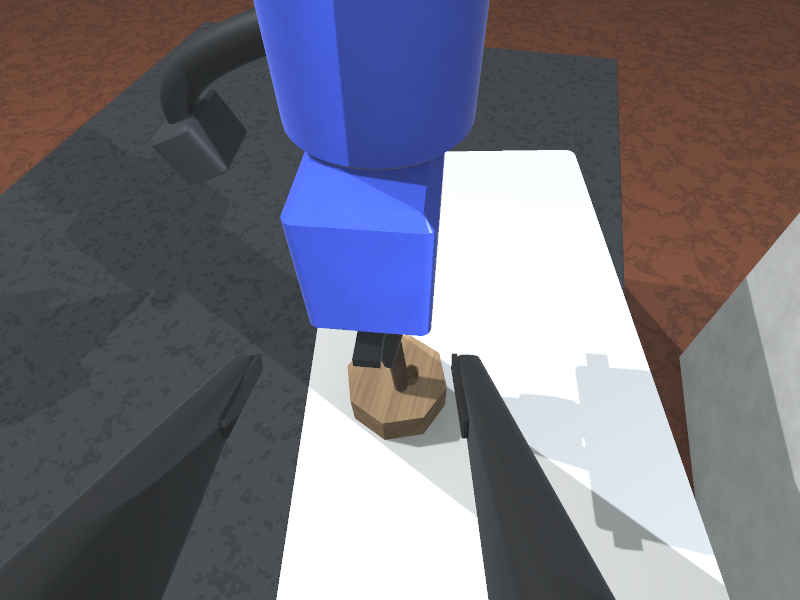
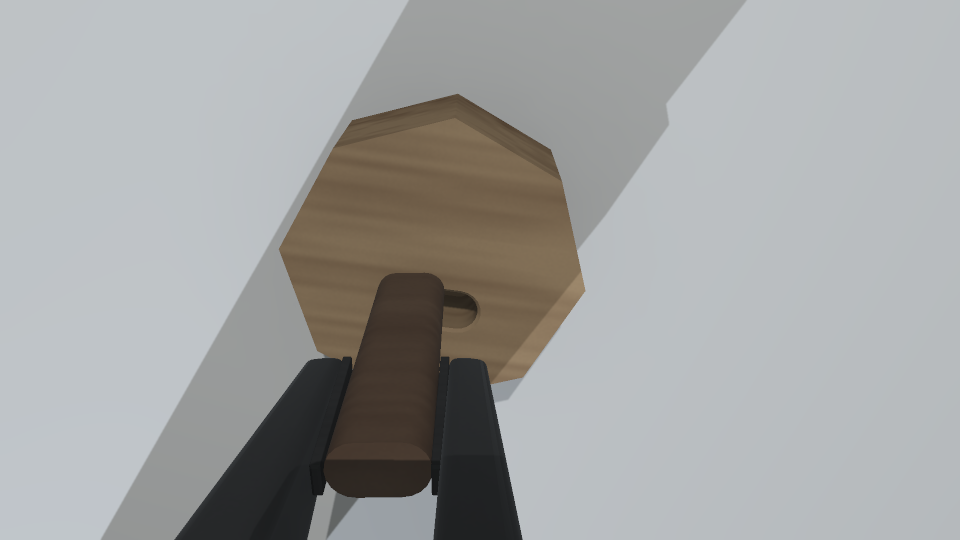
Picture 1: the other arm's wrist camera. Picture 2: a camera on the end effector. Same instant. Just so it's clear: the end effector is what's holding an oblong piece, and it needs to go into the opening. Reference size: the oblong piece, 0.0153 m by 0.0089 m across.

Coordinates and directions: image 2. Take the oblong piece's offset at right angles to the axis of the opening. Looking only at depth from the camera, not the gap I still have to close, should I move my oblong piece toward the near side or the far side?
Toward the far side.
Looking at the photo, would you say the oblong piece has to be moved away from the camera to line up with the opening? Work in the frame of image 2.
Yes
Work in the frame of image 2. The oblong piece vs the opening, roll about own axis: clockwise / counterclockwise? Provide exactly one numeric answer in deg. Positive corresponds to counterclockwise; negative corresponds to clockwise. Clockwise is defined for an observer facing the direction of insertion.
8.5
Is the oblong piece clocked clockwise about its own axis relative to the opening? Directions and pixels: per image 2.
no
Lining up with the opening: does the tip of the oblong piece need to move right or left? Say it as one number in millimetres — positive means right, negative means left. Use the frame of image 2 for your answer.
8
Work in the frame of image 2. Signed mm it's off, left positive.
8 mm
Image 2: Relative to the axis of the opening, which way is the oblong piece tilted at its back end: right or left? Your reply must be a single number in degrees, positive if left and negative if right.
-0.2
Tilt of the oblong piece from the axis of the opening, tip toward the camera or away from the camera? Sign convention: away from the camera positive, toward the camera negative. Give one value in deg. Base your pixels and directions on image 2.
4.7
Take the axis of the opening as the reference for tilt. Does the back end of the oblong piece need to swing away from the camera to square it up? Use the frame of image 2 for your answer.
Yes
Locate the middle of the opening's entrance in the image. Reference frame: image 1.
(411, 374)
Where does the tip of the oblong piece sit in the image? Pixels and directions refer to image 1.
(401, 381)
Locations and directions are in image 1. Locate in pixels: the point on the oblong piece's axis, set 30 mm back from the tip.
(396, 358)
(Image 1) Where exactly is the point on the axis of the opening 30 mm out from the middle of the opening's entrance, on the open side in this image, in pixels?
(410, 351)
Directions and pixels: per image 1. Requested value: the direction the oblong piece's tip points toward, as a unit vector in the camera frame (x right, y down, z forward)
[0.10, 0.63, 0.77]
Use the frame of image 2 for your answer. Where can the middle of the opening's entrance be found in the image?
(443, 310)
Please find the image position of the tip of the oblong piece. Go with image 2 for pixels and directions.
(411, 291)
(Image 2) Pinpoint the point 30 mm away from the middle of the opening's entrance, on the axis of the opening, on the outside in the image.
(438, 376)
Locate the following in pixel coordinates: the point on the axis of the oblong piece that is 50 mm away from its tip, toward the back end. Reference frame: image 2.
(392, 393)
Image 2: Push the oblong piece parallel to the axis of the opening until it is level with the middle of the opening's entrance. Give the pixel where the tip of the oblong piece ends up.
(412, 287)
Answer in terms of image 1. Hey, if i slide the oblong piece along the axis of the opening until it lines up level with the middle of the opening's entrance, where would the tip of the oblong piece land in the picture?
(401, 383)
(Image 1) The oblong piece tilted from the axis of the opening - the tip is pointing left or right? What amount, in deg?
right, 4.5 degrees
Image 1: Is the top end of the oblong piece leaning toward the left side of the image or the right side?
Left side
